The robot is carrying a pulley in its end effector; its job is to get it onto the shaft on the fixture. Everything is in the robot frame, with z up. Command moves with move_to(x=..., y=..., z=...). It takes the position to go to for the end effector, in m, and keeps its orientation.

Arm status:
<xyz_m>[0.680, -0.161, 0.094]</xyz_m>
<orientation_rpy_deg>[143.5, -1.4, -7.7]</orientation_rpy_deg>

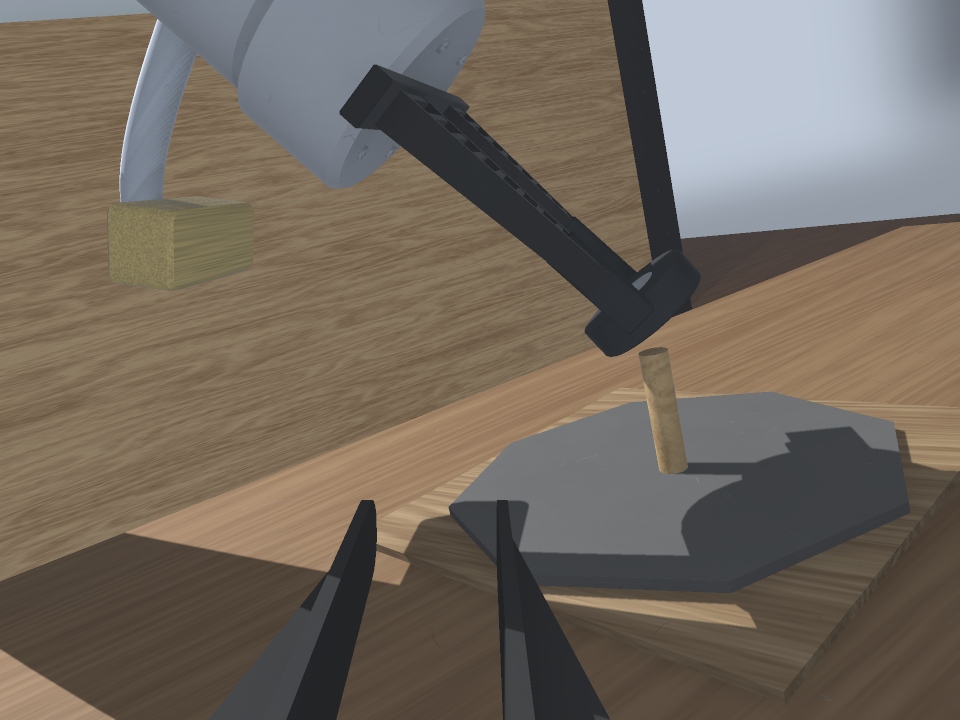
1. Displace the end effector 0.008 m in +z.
move_to(x=0.680, y=-0.161, z=0.102)
